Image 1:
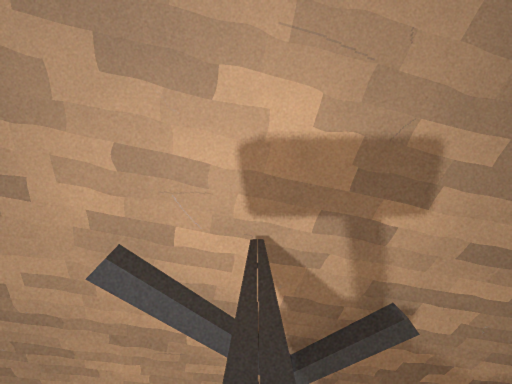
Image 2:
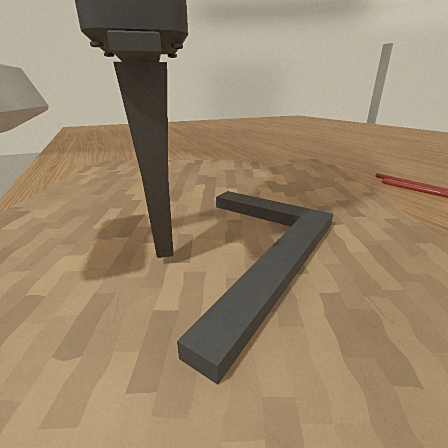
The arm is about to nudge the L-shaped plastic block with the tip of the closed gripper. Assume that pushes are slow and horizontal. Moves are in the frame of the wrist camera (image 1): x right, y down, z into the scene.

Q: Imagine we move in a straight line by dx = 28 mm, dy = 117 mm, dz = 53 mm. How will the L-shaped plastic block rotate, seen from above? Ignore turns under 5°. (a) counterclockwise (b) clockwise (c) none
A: b
